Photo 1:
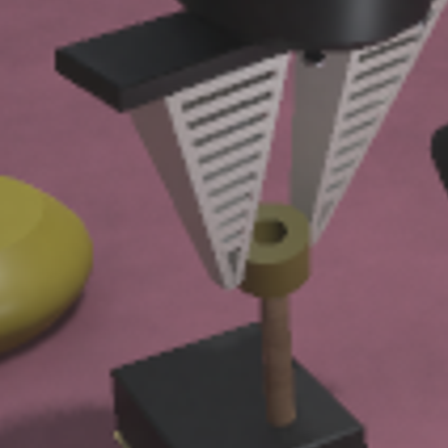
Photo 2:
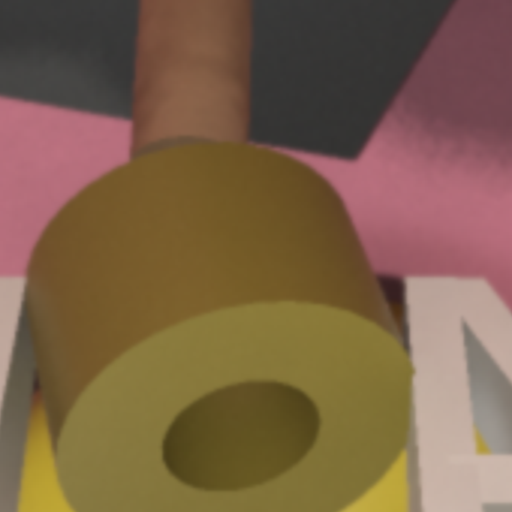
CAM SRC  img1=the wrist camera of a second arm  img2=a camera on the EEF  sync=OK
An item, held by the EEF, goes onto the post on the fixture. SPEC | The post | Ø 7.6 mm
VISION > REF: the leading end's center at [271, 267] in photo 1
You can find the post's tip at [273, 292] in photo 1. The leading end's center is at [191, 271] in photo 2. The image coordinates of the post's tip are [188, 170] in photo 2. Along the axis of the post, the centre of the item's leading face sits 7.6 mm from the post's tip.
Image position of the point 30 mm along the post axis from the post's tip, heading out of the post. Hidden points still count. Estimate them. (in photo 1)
[267, 188]

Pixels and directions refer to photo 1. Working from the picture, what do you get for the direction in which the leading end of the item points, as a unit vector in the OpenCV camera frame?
[-0.03, 0.76, 0.64]

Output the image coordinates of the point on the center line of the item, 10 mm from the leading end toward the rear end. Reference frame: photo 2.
[227, 389]

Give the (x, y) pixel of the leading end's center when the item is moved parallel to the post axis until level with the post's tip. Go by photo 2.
[196, 168]

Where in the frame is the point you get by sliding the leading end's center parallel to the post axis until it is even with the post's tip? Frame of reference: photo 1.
[272, 293]

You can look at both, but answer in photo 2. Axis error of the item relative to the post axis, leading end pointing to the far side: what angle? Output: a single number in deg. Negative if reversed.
+17

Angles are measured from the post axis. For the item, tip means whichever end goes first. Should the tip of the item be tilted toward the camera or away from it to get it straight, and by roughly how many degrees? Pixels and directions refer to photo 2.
Toward the camera, 17°

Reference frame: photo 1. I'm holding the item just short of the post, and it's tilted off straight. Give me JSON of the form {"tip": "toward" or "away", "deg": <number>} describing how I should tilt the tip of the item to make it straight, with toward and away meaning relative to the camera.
{"tip": "toward", "deg": 21}
